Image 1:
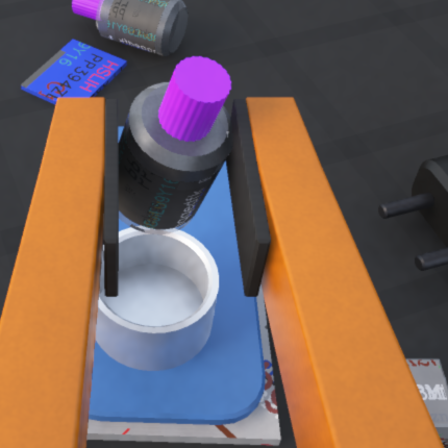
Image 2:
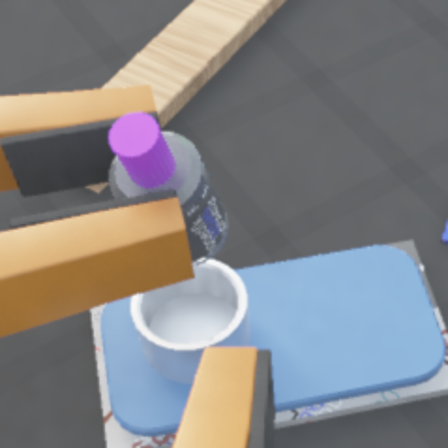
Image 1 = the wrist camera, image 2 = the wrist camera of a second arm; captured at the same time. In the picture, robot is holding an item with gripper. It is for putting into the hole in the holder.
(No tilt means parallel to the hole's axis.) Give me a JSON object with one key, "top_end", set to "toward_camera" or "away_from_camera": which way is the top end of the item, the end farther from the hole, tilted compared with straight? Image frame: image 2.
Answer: {"top_end": "toward_camera"}

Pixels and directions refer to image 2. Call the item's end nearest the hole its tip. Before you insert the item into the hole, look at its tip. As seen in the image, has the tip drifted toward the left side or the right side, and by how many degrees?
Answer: The right side, 10 degrees

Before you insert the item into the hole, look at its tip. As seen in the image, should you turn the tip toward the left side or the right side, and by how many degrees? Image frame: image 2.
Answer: The left side, 10 degrees

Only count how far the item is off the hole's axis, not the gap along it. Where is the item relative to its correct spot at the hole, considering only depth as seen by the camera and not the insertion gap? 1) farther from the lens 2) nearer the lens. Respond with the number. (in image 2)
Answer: 1

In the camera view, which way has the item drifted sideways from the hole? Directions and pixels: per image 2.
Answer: To the right
